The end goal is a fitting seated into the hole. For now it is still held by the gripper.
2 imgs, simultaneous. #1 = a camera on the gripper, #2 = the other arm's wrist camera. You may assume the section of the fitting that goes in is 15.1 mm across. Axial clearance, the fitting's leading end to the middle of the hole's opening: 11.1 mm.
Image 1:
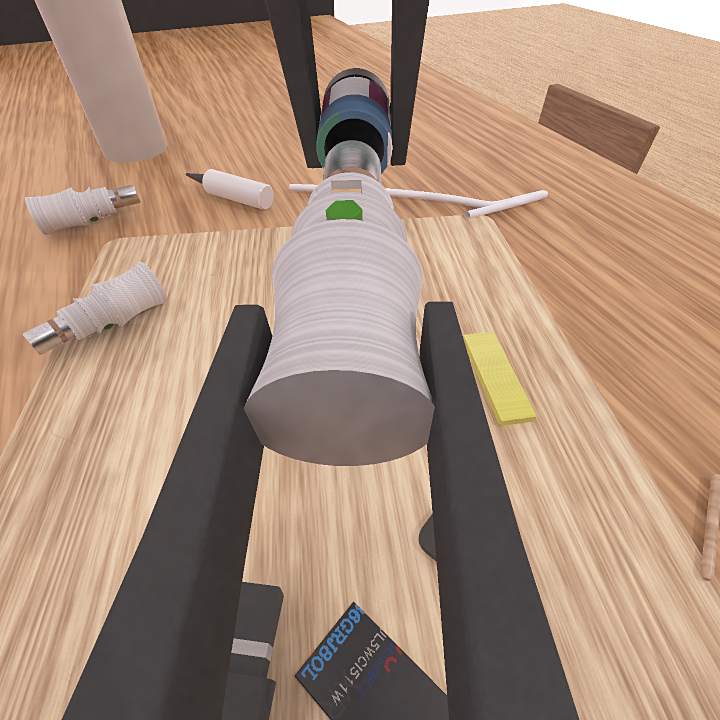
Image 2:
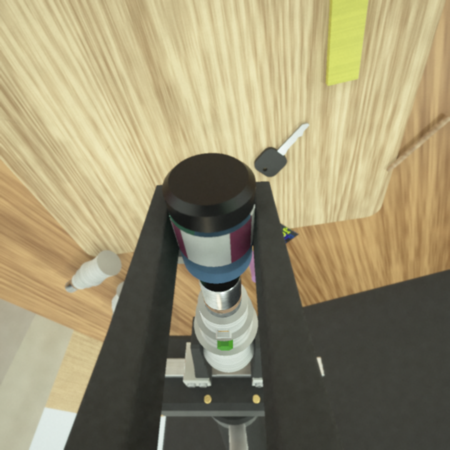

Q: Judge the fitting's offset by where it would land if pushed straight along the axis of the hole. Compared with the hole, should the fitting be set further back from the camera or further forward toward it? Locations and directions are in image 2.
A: Further back
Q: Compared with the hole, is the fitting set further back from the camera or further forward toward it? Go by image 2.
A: Further forward
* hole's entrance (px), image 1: x=354, y=150
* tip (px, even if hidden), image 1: x=352, y=167
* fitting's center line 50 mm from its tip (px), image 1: x=346, y=299
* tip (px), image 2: x=219, y=273
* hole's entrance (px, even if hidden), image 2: x=217, y=252
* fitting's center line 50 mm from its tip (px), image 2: x=226, y=324
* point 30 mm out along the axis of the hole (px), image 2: x=222, y=295
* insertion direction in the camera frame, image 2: [-0.05, -0.65, -0.76]
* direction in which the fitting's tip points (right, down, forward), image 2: [-0.05, -0.65, -0.76]
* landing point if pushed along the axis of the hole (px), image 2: x=217, y=255
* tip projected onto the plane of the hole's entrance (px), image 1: x=353, y=147
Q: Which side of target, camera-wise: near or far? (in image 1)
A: Near.
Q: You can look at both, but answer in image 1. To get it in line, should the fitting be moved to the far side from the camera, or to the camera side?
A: To the far side from the camera, 0.8 mm.
